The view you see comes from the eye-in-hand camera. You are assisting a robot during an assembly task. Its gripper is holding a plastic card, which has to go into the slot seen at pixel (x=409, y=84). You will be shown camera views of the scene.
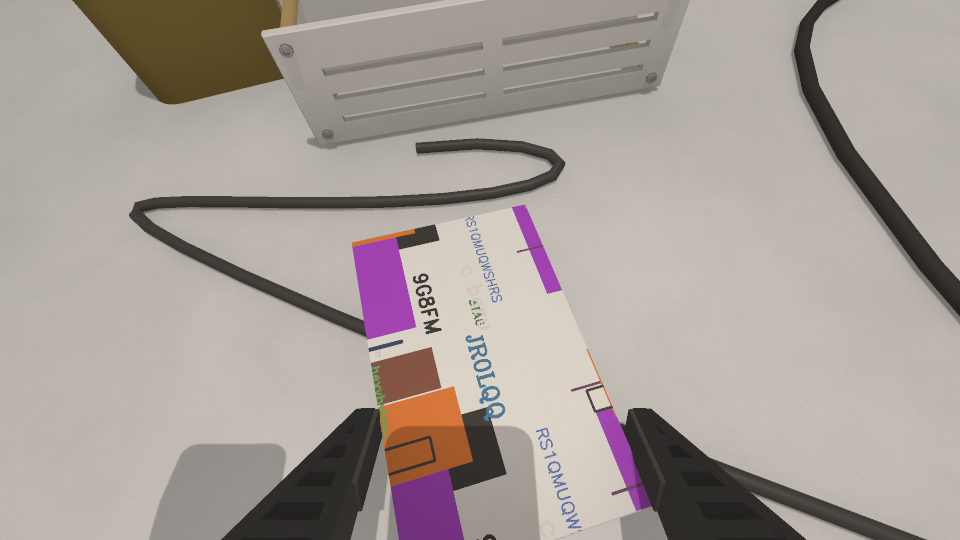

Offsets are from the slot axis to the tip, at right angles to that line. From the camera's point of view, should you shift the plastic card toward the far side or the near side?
The near side
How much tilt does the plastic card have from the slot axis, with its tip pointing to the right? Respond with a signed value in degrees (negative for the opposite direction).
-6
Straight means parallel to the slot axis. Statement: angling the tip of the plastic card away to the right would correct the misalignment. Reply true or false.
true
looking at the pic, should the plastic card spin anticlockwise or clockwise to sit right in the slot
anticlockwise
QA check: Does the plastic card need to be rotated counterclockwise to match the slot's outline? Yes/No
Yes
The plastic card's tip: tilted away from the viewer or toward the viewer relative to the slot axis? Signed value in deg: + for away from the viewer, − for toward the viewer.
+1
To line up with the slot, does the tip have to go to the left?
yes
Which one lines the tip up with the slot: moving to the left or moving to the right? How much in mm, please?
3.5 mm left
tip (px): (441, 223)
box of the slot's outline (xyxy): [332, 67, 484, 101]
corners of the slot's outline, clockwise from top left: (332, 94), (484, 67), (484, 75), (335, 101)
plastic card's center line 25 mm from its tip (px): (461, 293)
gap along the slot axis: 62.4 mm
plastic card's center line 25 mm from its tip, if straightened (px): (452, 295)
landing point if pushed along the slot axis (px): (419, 90)
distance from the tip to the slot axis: 4.6 mm
